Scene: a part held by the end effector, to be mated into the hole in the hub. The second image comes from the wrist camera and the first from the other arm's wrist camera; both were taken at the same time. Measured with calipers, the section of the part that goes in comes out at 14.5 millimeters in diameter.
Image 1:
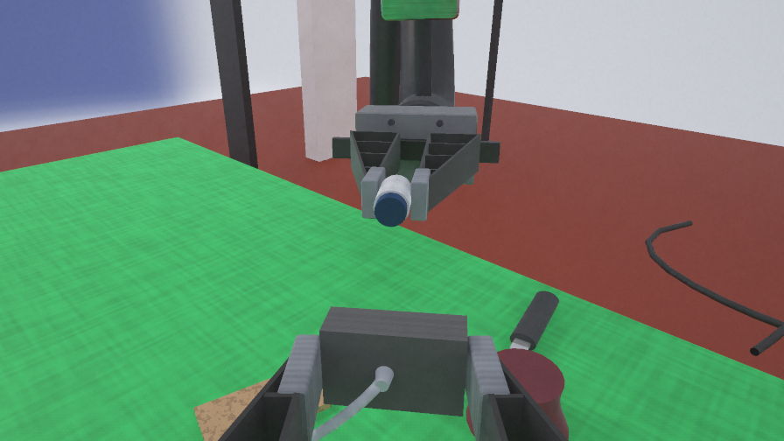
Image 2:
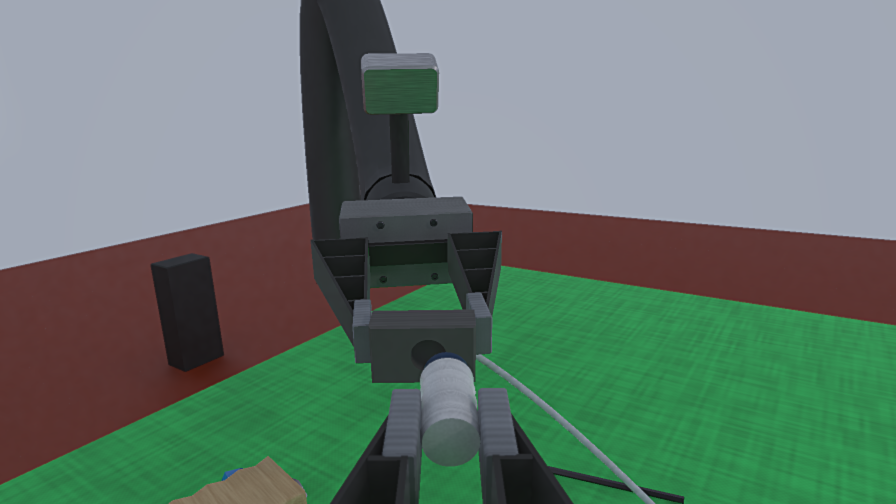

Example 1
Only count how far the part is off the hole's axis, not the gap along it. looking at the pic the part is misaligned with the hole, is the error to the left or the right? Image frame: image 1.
to the left
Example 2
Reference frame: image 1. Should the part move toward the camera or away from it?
away
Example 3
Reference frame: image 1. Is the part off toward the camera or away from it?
toward
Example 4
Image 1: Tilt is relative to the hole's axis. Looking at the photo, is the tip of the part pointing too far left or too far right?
It's pointing too far right.
